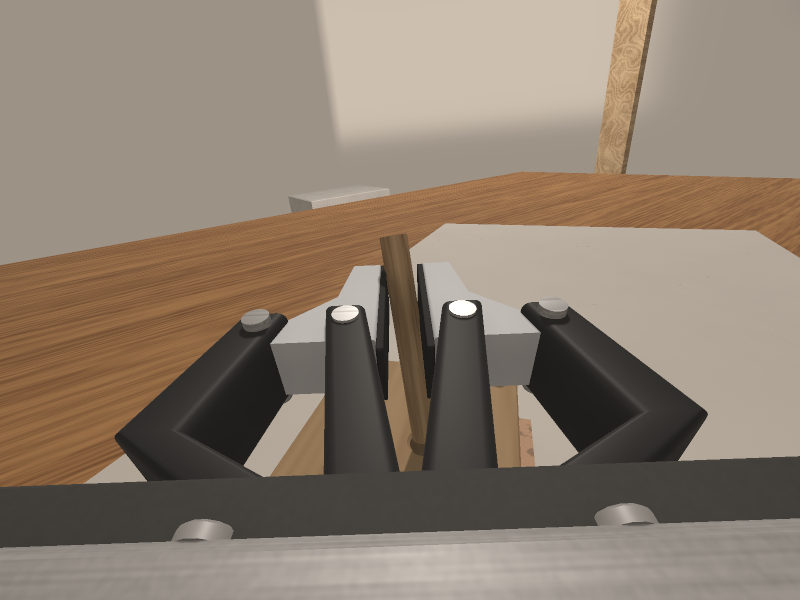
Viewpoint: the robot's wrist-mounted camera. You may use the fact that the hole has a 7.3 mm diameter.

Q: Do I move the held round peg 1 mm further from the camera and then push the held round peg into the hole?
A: Not yet. Swing the held round peg's tail end 4.6 deg to the right and 15.5 deg nearer to the camera, pivoting on its tip. Then make that move, and guide it straight in.
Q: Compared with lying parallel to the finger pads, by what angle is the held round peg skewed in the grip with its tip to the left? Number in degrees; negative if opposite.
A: -6.4
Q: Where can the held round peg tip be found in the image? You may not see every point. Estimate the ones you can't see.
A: [424, 436]
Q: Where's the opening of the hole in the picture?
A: [424, 441]
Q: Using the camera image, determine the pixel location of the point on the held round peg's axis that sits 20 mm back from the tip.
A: [412, 358]
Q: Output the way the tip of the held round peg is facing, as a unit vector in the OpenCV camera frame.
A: [0.16, 0.98, 0.16]
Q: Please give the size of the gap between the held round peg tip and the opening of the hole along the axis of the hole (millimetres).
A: 2
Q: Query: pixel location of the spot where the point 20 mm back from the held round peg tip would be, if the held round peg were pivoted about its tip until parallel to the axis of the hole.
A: [420, 368]
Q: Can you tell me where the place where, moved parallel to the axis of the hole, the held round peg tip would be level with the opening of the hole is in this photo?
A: [425, 443]
